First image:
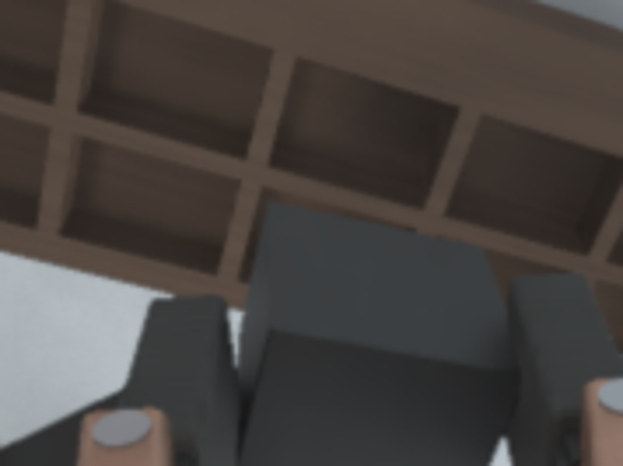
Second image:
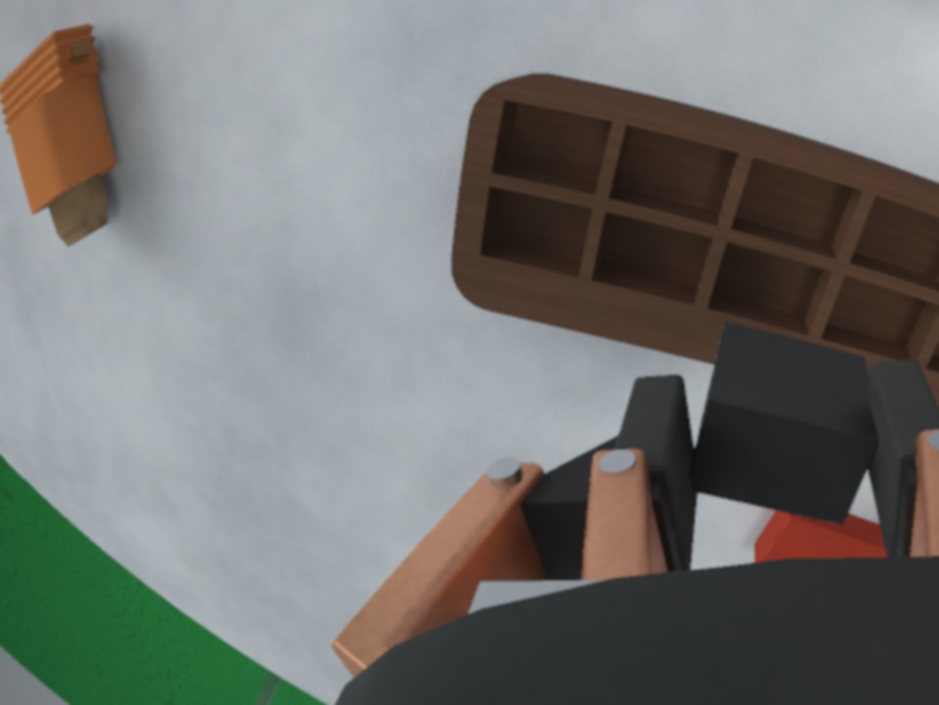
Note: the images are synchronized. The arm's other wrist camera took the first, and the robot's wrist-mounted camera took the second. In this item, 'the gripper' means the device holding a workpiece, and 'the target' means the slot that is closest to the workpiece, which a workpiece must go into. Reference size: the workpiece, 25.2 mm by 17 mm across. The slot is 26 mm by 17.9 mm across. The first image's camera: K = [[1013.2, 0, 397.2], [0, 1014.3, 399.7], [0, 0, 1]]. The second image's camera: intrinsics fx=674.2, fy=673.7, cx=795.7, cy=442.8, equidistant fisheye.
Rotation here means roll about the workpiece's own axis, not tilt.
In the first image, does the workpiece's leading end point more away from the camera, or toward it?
away
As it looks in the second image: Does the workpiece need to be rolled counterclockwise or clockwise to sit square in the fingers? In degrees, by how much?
18.2° counterclockwise
